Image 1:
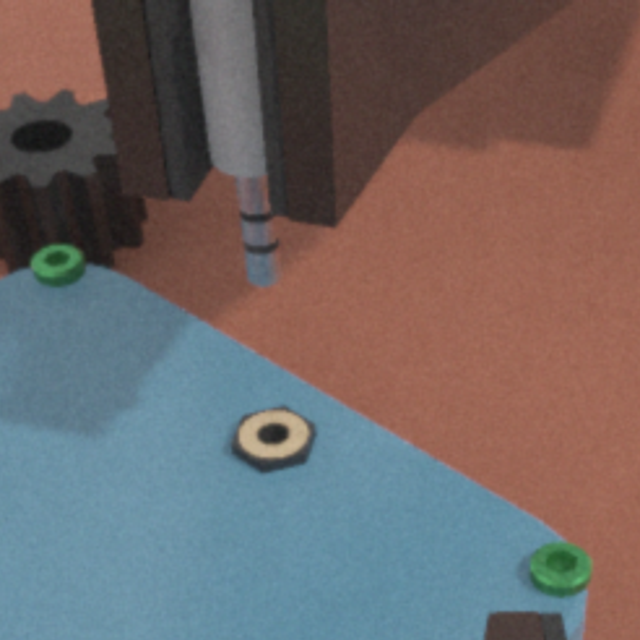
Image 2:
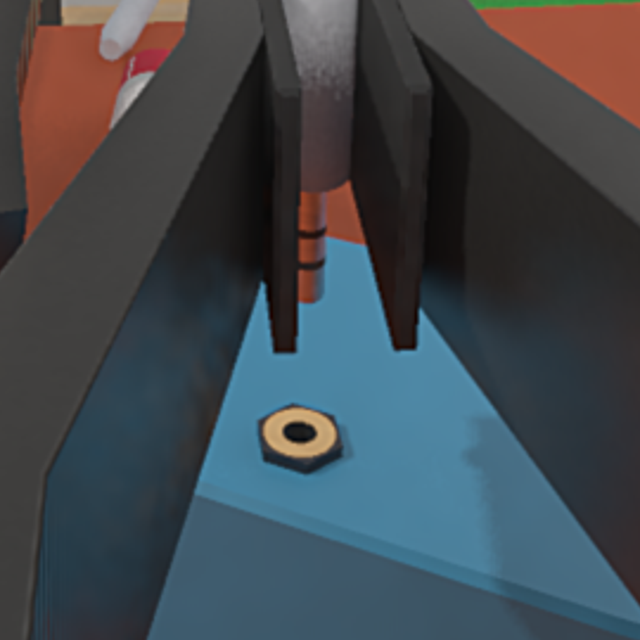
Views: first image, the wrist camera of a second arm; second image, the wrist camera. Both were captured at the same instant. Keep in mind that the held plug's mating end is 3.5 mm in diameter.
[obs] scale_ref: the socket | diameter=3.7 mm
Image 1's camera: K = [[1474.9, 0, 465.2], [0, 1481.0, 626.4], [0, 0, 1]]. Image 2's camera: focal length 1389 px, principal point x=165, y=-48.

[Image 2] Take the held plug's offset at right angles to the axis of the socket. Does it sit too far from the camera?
No.
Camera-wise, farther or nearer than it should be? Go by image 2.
Nearer
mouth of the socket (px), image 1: x=273, y=434
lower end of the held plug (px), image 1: x=265, y=279
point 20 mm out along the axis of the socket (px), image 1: x=255, y=281
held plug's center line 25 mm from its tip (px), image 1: x=238, y=41
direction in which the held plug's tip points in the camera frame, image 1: [-0.01, 0.65, 0.76]
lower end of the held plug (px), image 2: x=306, y=297
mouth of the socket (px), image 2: x=299, y=432
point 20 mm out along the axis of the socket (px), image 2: x=304, y=269
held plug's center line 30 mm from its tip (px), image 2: x=315, y=18
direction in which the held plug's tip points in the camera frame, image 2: [0.01, 0.94, 0.35]
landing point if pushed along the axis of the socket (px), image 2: x=301, y=449
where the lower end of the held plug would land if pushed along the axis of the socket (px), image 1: x=281, y=419
